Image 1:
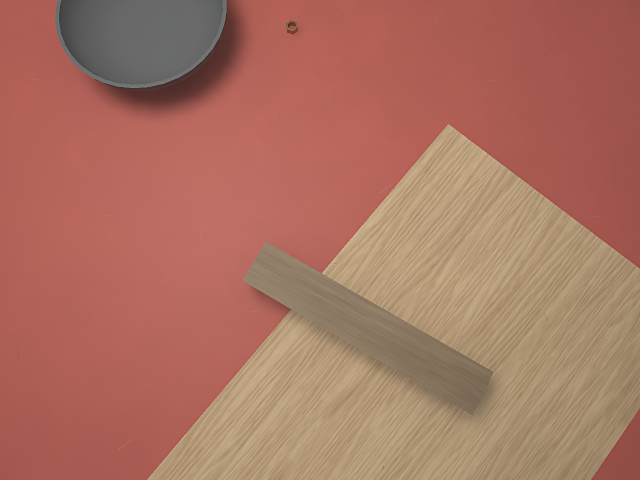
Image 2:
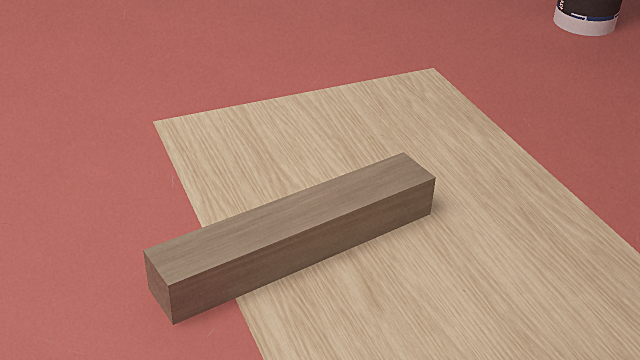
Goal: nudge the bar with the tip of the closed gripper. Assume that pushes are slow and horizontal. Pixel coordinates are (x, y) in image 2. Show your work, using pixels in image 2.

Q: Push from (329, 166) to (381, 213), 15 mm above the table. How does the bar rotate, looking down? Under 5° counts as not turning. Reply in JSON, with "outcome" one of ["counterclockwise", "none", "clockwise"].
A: Center of mass: (299, 230)
Looking along the push, its line passes 53 mm left of the center of mass.
Pushing on the left turns it clockwise.
Answer: {"outcome": "clockwise"}
